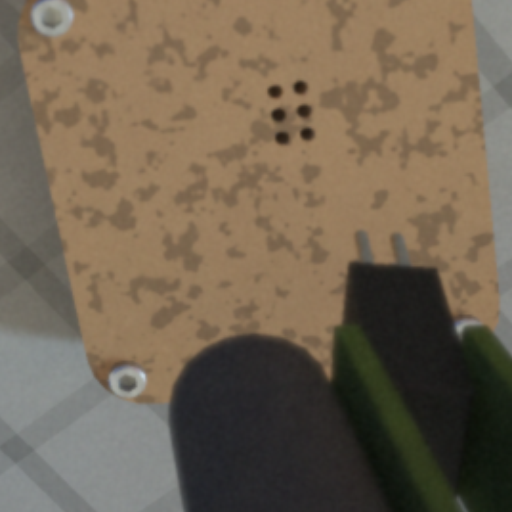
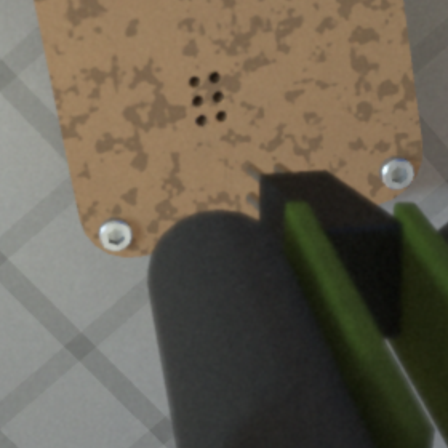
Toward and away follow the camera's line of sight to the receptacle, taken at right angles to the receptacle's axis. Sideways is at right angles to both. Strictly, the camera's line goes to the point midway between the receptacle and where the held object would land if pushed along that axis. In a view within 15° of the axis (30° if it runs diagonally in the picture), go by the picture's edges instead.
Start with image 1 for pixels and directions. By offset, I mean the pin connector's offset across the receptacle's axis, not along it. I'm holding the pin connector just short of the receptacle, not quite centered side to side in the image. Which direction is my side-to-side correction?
Leftward.
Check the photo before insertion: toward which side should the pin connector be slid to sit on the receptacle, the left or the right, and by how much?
The left, 2.0 mm
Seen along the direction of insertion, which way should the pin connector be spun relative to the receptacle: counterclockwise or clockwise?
It should be spun counterclockwise.
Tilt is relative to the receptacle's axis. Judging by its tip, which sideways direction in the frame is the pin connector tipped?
Right
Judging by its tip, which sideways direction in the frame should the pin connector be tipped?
Left
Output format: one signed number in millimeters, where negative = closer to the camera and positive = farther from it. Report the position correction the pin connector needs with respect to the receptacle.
-2.1
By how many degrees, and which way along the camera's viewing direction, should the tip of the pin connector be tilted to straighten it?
2° away from the camera
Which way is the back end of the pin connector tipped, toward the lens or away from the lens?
Away from the lens
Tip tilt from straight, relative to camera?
2° toward the camera.
